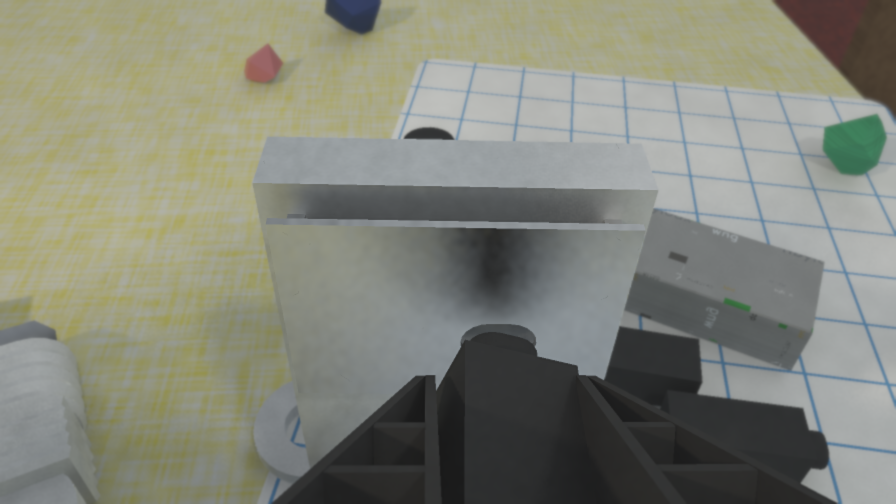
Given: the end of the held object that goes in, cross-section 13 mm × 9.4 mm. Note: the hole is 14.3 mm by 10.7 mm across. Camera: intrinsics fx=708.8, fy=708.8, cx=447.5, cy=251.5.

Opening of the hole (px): (498, 342)
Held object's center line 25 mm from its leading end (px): (506, 481)
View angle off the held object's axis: 52°
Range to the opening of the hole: 13.5 cm
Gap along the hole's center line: 5.8 mm
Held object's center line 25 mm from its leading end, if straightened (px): (511, 479)
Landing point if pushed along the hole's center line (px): (499, 325)
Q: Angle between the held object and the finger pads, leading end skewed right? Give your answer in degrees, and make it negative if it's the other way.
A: 2
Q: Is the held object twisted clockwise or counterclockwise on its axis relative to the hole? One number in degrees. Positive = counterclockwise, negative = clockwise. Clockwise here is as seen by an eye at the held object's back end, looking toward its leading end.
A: -17
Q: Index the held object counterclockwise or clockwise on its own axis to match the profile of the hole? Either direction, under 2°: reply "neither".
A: Counterclockwise
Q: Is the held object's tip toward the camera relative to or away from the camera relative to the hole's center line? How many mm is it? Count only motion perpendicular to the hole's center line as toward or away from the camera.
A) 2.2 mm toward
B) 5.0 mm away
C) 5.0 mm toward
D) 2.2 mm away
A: C
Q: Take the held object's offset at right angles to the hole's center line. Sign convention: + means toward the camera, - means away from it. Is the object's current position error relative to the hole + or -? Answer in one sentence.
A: The error is +.
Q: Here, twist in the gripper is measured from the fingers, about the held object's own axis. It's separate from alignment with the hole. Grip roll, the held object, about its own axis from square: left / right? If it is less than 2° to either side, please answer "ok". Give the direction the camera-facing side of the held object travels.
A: Right
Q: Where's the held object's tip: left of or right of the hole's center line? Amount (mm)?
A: Right, 0.4 mm
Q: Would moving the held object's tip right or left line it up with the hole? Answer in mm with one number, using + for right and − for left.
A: -0.4
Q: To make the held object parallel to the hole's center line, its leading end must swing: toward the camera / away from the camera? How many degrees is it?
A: Away, 1°
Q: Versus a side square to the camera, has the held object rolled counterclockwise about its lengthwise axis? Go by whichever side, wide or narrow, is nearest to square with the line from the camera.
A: No
